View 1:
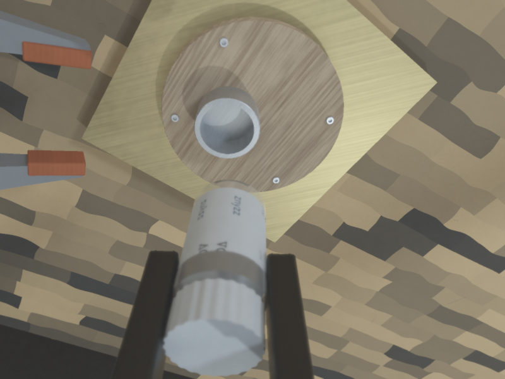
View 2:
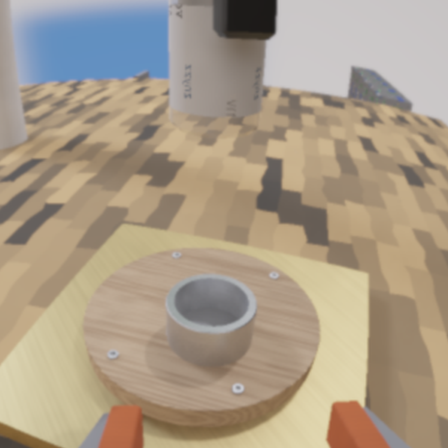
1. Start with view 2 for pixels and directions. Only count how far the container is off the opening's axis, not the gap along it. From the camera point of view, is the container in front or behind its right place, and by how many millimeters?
Behind, 3.6 mm
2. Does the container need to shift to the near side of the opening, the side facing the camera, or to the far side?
near
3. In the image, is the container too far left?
Yes
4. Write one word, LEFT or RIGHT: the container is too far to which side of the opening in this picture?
LEFT
